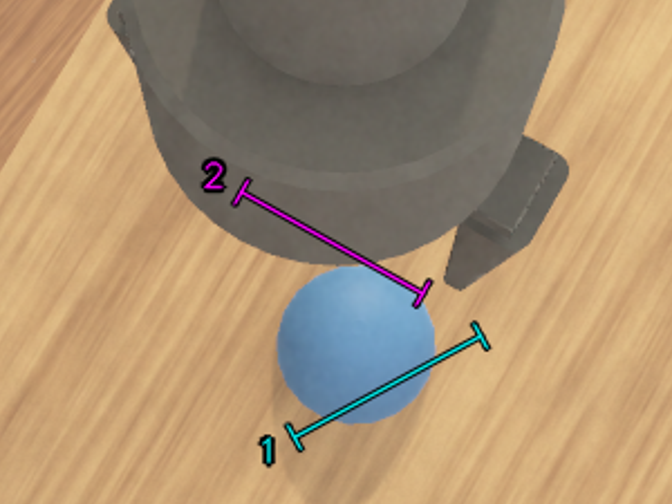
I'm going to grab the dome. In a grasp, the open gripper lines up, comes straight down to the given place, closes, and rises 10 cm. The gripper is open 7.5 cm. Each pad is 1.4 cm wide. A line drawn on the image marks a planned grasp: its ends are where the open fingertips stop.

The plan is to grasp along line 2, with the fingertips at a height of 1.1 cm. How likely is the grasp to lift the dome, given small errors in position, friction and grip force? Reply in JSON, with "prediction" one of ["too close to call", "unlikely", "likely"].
{"prediction": "unlikely"}
